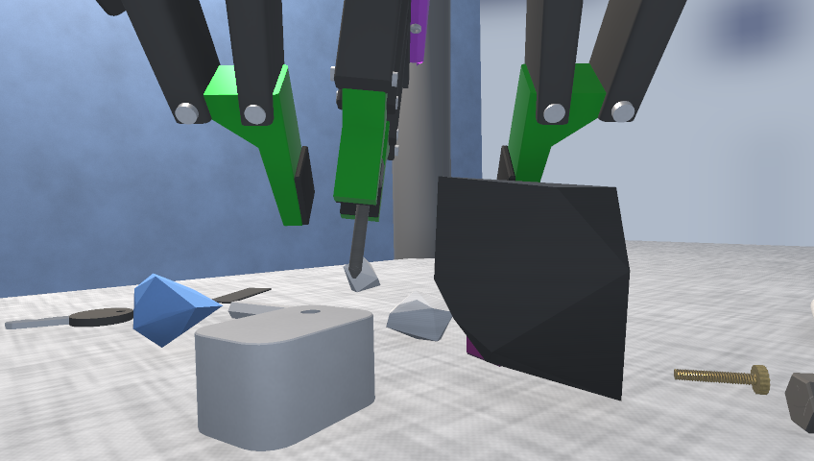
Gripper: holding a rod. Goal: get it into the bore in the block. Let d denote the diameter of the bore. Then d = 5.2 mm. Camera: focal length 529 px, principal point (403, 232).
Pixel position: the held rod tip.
(354, 278)
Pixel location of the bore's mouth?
(310, 311)
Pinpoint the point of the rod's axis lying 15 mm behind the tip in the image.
(359, 235)
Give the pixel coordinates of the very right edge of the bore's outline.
(320, 311)
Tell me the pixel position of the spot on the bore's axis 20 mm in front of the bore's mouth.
(308, 234)
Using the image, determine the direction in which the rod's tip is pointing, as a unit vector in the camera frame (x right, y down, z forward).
[-0.10, 0.96, -0.26]
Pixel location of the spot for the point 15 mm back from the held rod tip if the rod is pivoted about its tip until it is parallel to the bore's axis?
(352, 234)
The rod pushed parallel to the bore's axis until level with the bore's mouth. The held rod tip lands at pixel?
(354, 287)
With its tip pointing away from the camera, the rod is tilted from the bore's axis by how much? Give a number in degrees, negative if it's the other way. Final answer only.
-17
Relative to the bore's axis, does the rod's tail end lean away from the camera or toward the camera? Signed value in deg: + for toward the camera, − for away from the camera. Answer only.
-17
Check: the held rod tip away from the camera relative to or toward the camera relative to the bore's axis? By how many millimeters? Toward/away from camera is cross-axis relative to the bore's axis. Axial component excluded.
41 mm away
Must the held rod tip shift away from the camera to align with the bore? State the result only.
No
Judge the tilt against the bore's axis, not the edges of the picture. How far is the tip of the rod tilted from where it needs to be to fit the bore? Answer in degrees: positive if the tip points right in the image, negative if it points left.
-9°
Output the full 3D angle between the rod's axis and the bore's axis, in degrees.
19
